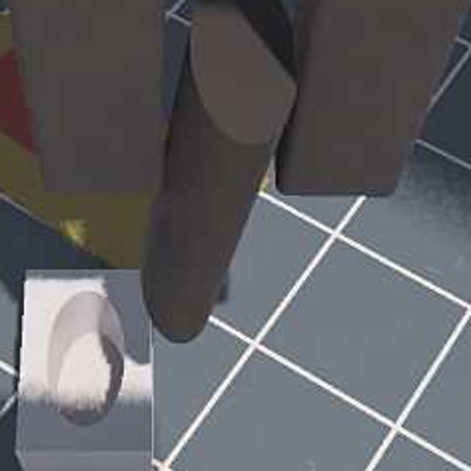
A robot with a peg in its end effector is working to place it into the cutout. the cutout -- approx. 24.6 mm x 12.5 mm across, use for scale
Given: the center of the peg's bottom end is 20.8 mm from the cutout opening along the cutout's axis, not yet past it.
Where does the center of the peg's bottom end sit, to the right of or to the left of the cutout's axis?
right
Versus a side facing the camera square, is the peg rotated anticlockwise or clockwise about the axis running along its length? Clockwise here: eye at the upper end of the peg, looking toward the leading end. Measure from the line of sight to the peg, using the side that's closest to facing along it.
anticlockwise
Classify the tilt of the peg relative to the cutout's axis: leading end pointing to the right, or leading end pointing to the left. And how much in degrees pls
9° left
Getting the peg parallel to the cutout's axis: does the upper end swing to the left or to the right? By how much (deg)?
9° left
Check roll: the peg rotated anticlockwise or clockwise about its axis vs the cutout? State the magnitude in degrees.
1° clockwise
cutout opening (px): [86, 356]
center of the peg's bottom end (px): [178, 271]
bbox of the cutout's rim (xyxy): [46, 291, 124, 425]
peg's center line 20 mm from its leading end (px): [210, 165]
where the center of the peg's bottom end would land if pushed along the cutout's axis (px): [176, 348]
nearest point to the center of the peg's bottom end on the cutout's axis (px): [72, 280]
